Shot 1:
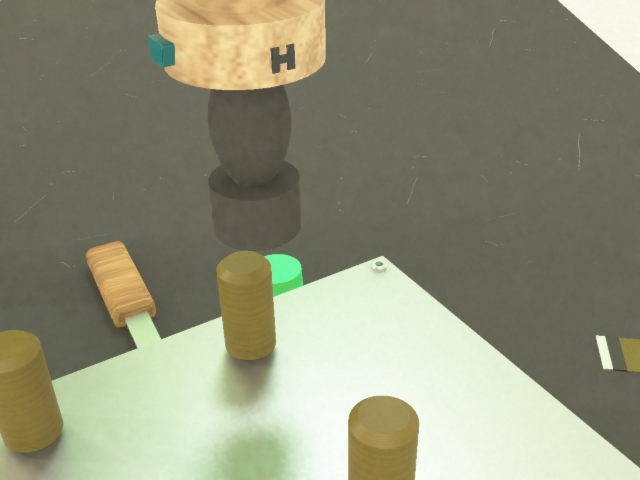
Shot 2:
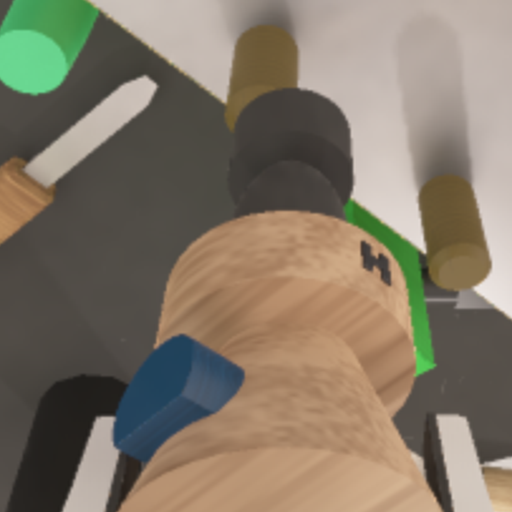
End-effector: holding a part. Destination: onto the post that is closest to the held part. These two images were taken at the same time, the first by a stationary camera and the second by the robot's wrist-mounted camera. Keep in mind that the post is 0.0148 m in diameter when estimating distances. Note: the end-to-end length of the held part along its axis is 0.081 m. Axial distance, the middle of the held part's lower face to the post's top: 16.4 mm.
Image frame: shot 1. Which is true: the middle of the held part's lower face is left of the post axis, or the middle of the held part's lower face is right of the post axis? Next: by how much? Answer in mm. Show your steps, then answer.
Leading end at (257, 227), post at (243, 261)
Gap along the axis ≈ 16.4 mm
Pushed straight on, it lands at (261, 280)
Its miss has a component of 16.8 px right
Scale that way ≈ 3.81 px/mm
Offset = 16.8 / 3.81 = 4.4 mm
Answer: Right, 4.4 mm
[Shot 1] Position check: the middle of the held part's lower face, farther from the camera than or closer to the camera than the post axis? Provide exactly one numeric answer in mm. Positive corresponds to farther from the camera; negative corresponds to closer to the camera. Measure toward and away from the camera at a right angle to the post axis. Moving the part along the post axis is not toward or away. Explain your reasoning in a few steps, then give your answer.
Shot 1: leading end at (257, 227), post at (243, 261)
Shot 2: leading end at (292, 136), post at (260, 121)
Let g be the gap along the axis, d the offset away from shot 1's camera, and s the offset to the right in shot 1
s ≈ 4.4 mm
In shot 1 it looks 8.3 mm out along the axis: 0.82 g + 0.57 d - 0.01 s = 8.3
In shot 2 it looks 6.0 mm across the axis (right is positive): -0.88 d - 0.47 s = 6.0
Solving: g = 16.5 mm, d = -9.2 mm
Answer: -9.2
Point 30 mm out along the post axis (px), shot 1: (234, 162)
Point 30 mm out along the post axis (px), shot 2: (253, 215)
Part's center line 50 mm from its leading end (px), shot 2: (286, 341)
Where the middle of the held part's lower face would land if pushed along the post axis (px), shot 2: (293, 90)
